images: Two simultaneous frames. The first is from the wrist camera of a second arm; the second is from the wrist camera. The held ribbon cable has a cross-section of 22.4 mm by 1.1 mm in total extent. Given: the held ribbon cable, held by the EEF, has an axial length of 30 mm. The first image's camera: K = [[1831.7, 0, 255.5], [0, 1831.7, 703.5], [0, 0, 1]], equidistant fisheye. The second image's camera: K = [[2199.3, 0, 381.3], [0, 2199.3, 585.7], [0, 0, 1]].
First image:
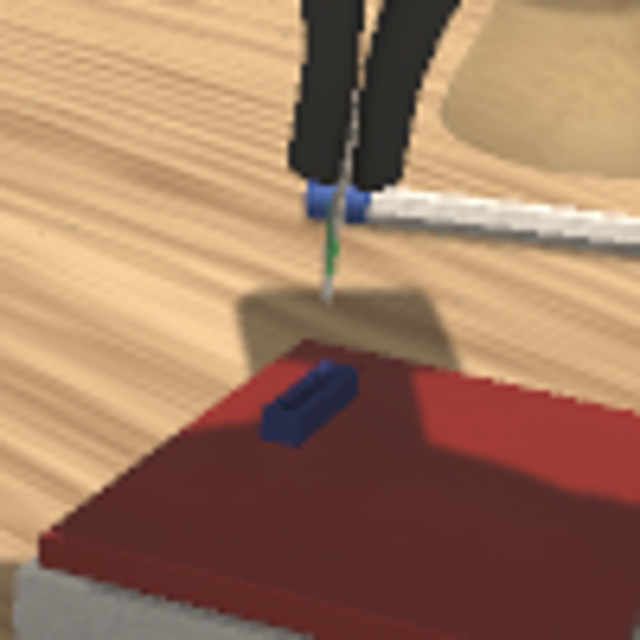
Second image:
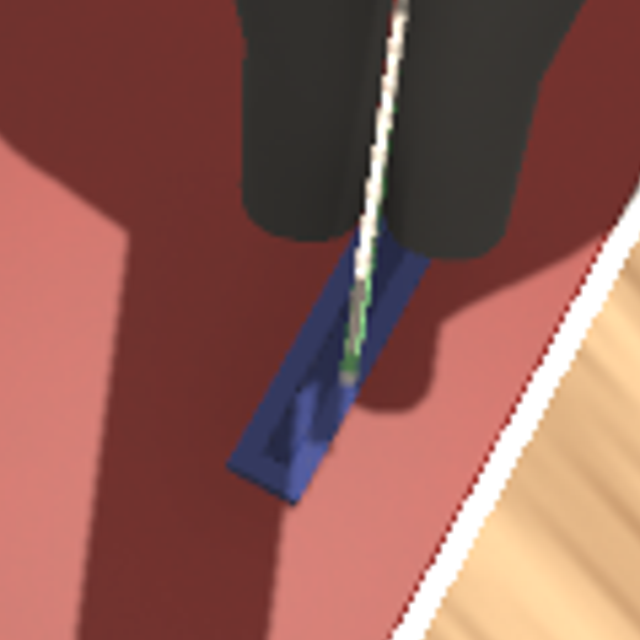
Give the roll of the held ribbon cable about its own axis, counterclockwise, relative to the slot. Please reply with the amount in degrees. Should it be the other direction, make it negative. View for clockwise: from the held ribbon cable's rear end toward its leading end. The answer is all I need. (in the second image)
20
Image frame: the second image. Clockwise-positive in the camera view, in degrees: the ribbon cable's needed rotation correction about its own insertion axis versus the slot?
20°
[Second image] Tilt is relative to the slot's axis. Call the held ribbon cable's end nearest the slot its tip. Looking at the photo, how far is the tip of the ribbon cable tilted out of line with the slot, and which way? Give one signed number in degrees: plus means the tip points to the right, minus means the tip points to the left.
2°
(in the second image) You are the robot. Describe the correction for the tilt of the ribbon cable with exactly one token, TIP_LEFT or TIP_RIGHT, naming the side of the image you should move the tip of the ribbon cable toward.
TIP_LEFT
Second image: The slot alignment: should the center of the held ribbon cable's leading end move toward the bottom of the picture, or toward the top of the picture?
down
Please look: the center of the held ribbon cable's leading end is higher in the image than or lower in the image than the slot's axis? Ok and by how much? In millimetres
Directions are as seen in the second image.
3.6 mm higher
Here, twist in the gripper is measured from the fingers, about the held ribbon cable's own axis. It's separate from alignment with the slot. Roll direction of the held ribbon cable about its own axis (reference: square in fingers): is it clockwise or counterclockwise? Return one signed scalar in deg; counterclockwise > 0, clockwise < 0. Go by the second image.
-1
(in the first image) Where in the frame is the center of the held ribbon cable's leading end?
(326, 278)
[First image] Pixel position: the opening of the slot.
(313, 387)
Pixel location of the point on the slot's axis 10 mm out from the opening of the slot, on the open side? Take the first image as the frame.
(319, 327)
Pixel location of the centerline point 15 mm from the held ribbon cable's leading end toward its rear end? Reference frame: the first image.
(341, 185)
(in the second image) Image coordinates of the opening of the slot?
(346, 330)
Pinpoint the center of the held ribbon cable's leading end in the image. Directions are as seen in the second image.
(370, 232)
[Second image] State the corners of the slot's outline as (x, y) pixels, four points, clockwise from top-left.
(404, 198), (427, 210), (287, 464), (264, 451)
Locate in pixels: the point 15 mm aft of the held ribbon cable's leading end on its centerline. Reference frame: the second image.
(379, 167)
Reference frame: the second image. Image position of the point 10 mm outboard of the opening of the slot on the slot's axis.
(354, 306)
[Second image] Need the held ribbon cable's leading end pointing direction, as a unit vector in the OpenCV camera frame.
[-0.04, 0.12, 0.99]
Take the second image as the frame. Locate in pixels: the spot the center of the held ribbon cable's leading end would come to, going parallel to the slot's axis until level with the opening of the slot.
(353, 286)
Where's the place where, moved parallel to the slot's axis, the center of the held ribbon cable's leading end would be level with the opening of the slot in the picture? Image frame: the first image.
(313, 395)
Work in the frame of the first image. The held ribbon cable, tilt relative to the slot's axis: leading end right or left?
left
